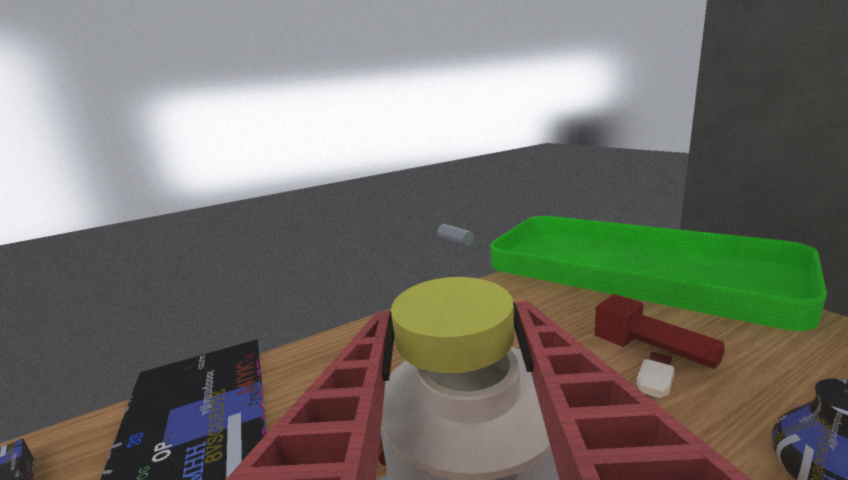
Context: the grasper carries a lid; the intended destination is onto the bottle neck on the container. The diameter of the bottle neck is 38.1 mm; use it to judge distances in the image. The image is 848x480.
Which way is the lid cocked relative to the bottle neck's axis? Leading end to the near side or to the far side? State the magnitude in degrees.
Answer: 0°
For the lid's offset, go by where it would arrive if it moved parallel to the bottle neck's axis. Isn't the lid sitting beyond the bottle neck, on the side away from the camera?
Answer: Yes
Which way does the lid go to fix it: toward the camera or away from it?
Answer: Toward the camera, 1 mm.
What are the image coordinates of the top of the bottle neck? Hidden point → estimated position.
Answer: (467, 362)
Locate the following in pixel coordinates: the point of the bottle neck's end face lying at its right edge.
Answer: (516, 359)
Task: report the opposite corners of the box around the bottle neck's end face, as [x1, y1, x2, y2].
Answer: [418, 335, 517, 396]
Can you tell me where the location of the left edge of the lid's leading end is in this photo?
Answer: (396, 339)
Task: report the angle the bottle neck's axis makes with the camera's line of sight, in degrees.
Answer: 54
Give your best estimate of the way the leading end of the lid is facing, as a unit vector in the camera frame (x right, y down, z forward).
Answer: [0.10, 0.94, 0.34]
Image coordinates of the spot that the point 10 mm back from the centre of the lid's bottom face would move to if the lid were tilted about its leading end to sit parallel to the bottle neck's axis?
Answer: (452, 311)
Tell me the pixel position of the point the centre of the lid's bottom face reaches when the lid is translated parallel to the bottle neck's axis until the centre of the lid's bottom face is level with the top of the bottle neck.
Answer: (456, 361)
